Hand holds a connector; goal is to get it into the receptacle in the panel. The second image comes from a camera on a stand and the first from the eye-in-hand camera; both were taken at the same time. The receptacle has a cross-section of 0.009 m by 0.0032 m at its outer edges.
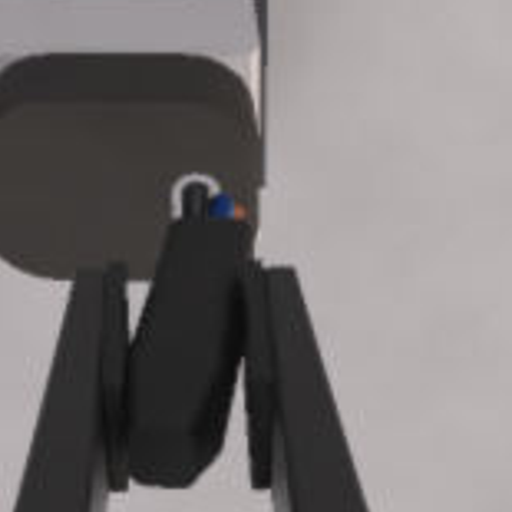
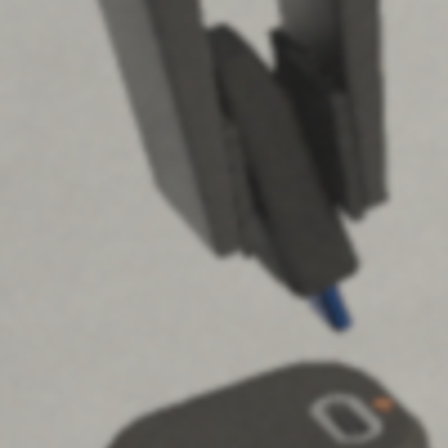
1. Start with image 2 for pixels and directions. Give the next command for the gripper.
Tilt the connector's rear end 9° to the right and 3° away from the viewer, pivoting on its tip. Shift the connector 0.7 mm to the left and 5.7 mm toward the viewer. Then slide it straight in.
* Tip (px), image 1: (221, 223)
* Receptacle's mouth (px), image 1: (196, 212)
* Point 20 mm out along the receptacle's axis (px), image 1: (200, 319)
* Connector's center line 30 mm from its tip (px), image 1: (173, 410)
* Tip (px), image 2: (332, 316)
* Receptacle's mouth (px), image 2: (346, 418)
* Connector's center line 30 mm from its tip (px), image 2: (237, 92)
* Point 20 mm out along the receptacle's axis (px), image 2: (313, 260)
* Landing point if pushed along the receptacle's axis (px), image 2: (347, 392)
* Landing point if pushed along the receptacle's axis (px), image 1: (218, 175)
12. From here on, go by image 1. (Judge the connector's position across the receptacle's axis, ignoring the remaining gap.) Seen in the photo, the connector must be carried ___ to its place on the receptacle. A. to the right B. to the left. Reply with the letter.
B
